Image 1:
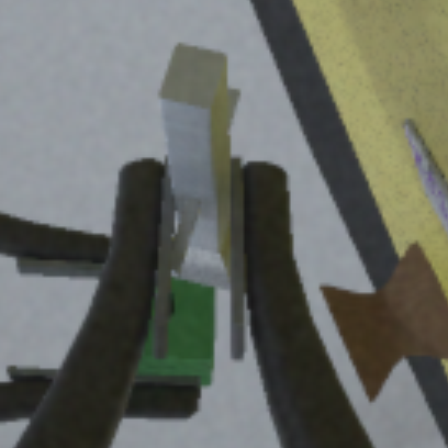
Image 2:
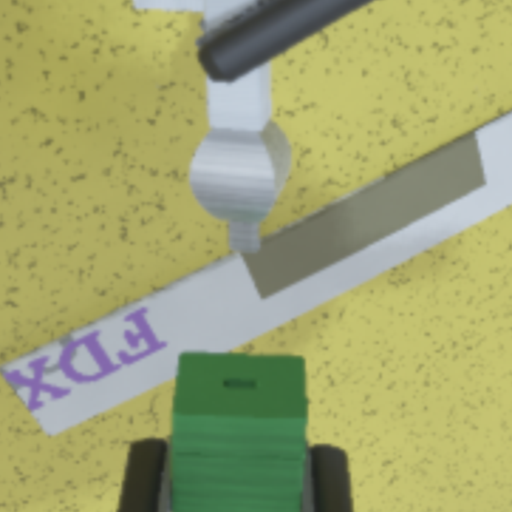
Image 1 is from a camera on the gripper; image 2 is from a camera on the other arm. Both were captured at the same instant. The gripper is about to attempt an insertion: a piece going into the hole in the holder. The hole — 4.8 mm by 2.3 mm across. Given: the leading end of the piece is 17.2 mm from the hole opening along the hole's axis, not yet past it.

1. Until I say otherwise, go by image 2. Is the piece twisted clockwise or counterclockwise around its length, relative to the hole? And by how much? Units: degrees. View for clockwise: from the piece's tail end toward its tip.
Unclear from this view: probably between 28° clockwise and 1° counterclockwise. A closer look or another angle would help.

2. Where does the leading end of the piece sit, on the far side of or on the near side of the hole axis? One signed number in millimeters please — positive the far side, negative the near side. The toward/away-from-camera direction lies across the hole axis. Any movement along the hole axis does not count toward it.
6.6

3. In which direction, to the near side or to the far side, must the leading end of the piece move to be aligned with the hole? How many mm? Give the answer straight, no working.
Near side, 6.6 mm

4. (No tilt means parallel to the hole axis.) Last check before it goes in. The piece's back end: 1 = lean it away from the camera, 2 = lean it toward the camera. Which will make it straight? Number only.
1

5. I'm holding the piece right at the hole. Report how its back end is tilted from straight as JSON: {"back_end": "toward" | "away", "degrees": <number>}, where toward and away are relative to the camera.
{"back_end": "toward", "degrees": 3}

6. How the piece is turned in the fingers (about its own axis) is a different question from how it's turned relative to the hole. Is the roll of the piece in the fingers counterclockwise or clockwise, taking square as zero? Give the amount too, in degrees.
Can't tell exactly from this view: probably between 25° clockwise and 3° counterclockwise. A closer look or another angle would help.

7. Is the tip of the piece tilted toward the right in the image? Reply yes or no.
yes

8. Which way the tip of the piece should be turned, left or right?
It should be turned to the left.
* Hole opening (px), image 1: (167, 303)
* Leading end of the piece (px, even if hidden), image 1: (210, 272)
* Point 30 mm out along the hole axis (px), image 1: (163, 246)
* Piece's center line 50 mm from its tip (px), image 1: (196, 120)
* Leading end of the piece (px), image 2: (243, 248)
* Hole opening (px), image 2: (241, 383)
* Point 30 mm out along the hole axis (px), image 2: (248, 179)
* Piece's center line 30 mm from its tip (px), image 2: (237, 31)
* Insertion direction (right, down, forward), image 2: [-0.01, 0.93, 0.38]
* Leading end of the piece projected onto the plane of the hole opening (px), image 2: (240, 357)
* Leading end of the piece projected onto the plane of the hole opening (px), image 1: (209, 303)

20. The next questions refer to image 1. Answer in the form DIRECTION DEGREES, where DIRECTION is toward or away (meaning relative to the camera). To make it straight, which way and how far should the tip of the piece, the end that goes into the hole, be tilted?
away 3

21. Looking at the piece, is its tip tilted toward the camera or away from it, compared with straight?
toward
